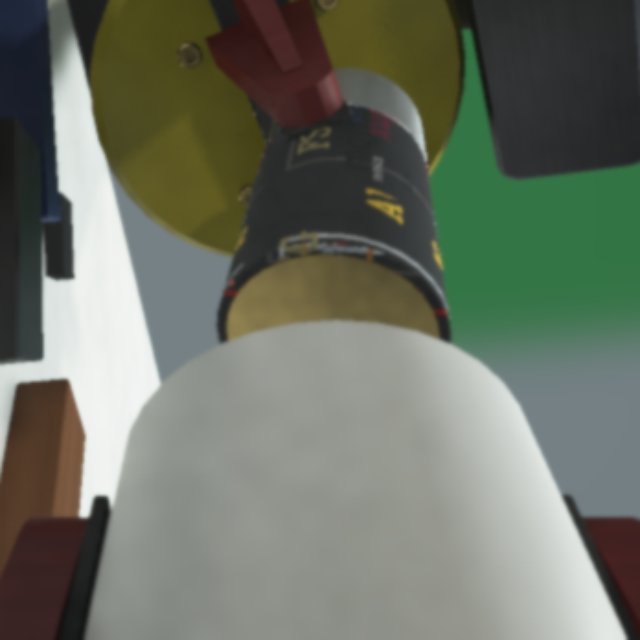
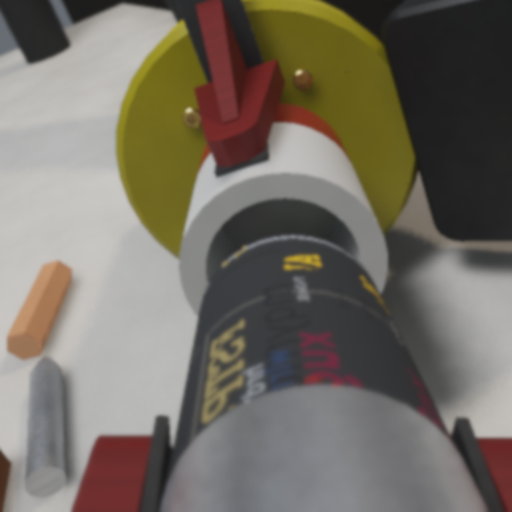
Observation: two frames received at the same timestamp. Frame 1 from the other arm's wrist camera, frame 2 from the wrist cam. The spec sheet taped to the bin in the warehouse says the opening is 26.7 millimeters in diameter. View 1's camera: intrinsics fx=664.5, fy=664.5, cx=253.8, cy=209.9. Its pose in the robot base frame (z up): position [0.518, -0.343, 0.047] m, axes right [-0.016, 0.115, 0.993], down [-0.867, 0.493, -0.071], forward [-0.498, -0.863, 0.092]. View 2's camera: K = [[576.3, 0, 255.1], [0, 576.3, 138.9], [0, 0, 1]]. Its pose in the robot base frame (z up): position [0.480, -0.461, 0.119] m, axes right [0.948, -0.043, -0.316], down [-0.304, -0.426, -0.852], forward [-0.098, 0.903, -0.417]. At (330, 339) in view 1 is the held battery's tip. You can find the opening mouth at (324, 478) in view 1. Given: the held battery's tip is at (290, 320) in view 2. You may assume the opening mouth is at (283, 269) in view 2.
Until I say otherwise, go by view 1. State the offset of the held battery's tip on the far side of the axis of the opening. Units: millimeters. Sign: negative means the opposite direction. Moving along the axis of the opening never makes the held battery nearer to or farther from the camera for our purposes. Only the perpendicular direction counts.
-0.6

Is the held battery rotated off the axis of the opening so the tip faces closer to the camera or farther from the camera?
farther

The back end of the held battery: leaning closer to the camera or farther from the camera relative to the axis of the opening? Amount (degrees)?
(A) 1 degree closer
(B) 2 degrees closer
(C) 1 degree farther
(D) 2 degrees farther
B

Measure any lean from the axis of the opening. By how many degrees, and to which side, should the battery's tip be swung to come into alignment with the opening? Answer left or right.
9 degrees, right

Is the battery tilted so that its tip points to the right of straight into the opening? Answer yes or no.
no

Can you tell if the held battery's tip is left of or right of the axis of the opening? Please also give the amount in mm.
right, 2.3 mm

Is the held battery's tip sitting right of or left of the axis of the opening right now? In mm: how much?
right, 2.3 mm
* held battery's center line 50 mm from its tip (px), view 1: (345, 138)
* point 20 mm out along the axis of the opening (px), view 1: (308, 331)
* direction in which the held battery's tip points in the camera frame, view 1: [-0.15, 0.54, -0.83]
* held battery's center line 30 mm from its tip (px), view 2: (312, 481)
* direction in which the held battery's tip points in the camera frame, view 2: [-0.01, -0.18, 0.98]
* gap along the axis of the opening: 17.4 mm
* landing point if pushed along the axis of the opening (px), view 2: (284, 256)
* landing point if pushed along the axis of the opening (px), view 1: (350, 471)

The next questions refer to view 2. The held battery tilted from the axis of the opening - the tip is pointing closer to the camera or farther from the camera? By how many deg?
farther, 9 degrees

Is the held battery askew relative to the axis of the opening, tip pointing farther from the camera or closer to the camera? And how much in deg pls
farther, 9 degrees
